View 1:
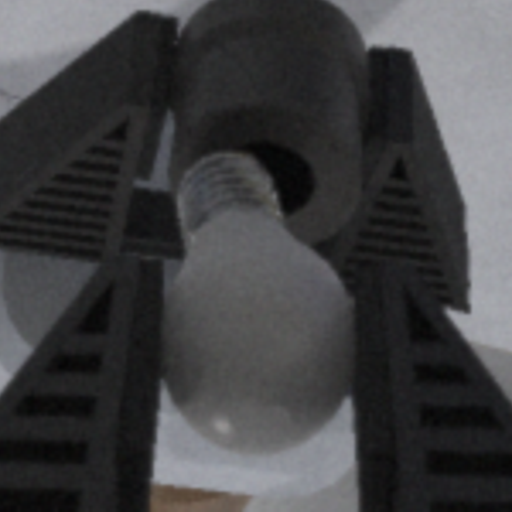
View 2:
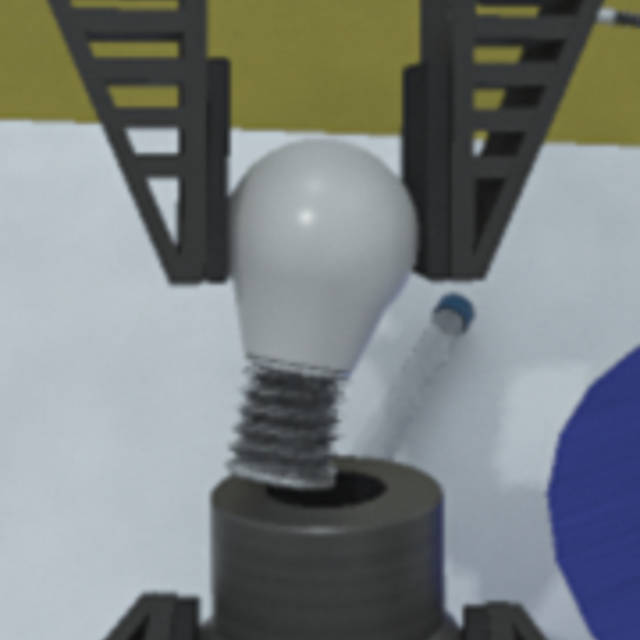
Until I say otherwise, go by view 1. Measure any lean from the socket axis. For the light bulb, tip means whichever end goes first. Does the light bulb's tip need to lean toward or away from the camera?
It needs to lean toward the camera.
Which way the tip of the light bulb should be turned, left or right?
It should be turned to the right.
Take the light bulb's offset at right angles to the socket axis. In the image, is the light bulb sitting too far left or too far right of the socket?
Left
